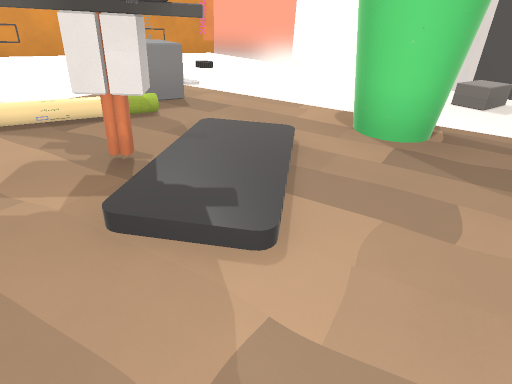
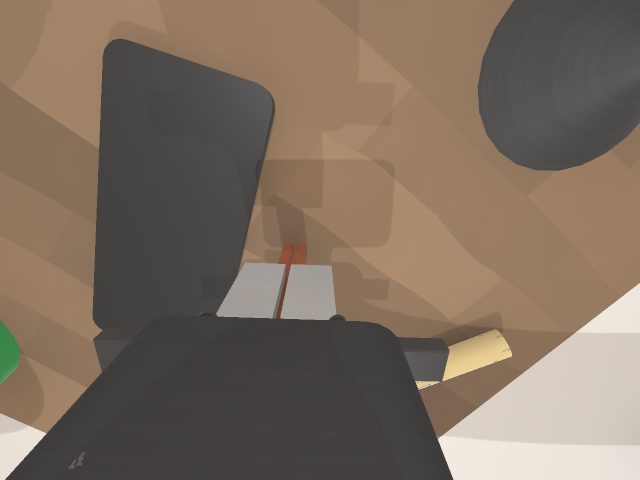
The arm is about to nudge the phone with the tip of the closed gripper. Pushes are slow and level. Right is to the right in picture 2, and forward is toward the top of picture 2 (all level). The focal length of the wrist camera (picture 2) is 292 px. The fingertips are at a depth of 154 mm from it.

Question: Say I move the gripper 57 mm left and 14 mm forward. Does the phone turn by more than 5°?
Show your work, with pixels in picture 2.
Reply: The push goes from (294, 253) to (183, 227).
In picture 2, it goes mostly left.
The center of mass is at (175, 223).
The push's line passes through the center of mass.
Pushing left, through the center of mass, slides it with almost no turn.
Answer: No.

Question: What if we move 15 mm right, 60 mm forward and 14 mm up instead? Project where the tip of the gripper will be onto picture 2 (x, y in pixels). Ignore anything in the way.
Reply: (324, 132)

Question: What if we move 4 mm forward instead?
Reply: (294, 246)

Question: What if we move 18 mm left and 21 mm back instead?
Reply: (263, 288)

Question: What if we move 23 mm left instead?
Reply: (251, 253)
